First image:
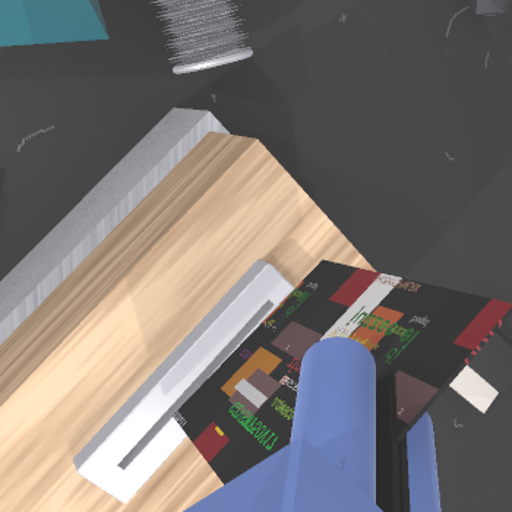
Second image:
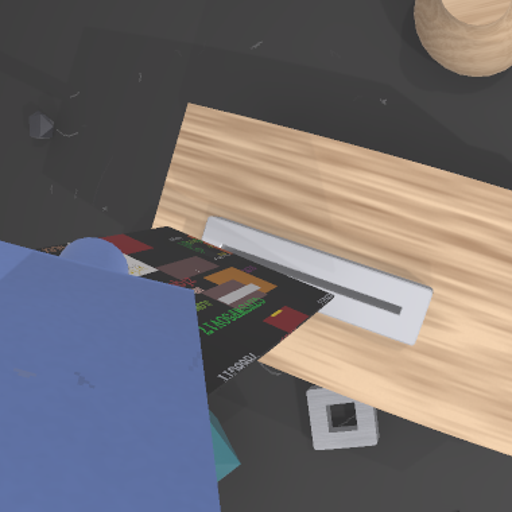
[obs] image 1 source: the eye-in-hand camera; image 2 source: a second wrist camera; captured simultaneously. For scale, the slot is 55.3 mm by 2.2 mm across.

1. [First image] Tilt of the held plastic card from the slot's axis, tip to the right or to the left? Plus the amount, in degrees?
3.6 degrees right
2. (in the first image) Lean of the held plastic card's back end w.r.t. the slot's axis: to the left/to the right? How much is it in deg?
3.6 degrees left
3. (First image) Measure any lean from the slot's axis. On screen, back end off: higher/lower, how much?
Higher, 6.2°
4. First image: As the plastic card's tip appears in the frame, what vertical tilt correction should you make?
Tip tilted up
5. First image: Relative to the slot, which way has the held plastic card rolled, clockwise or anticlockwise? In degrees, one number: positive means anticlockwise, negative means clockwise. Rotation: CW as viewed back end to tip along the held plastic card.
-2.3
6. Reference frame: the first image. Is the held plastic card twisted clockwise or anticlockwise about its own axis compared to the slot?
clockwise
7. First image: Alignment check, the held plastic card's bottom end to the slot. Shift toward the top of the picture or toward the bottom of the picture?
down
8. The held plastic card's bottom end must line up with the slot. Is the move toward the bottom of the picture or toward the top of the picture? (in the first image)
down
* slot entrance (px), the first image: (198, 383)
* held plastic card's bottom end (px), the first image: (250, 336)
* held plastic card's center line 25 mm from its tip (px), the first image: (282, 355)
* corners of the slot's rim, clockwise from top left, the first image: (268, 300), (274, 305), (124, 469), (118, 464)
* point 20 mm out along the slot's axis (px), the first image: (223, 410)
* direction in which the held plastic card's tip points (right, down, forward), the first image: [-0.44, -0.15, 0.88]
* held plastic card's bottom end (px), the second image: (246, 260)
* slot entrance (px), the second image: (307, 278)
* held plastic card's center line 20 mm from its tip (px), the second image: (214, 272)
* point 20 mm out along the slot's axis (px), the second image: (288, 284)
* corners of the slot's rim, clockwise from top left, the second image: (222, 244), (401, 307), (398, 314), (220, 251)
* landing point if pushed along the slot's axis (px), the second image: (251, 259)
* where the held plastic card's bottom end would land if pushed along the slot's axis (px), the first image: (244, 331)
